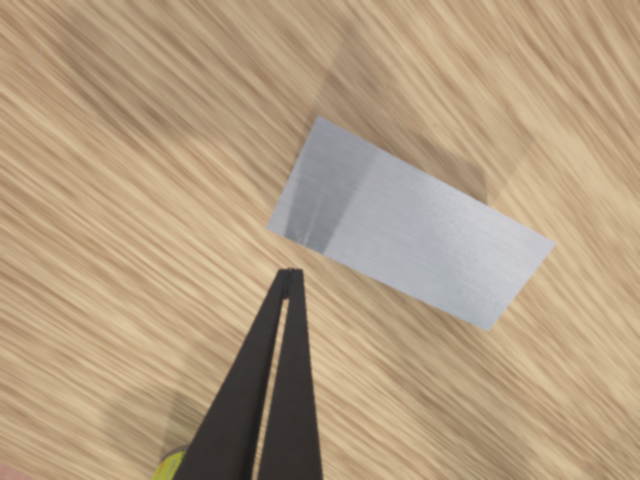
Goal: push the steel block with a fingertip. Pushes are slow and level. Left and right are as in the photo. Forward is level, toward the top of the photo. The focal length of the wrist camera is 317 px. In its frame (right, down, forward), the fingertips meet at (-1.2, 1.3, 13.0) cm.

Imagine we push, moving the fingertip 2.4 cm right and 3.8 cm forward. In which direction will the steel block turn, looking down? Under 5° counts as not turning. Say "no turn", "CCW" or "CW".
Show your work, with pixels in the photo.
The push goes from (291, 272) to (352, 179).
In the photo, it goes mostly up.
The center of mass is at (396, 218). Projected to the push's height, it's at (404, 226).
The push's line passes left of the center of mass.
Pushing up, left of the center of mass, turns it clockwise.
Answer: CW

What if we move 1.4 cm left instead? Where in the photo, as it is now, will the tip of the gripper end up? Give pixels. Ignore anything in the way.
(257, 272)

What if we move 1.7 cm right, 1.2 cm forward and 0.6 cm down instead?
(332, 239)

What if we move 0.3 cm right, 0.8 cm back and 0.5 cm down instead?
(298, 283)

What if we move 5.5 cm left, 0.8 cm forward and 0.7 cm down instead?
(161, 248)

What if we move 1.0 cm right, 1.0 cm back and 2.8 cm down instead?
(316, 267)

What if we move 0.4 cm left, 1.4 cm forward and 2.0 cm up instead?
(274, 259)

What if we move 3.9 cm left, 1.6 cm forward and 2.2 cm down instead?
(208, 220)

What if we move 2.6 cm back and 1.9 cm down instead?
(295, 303)
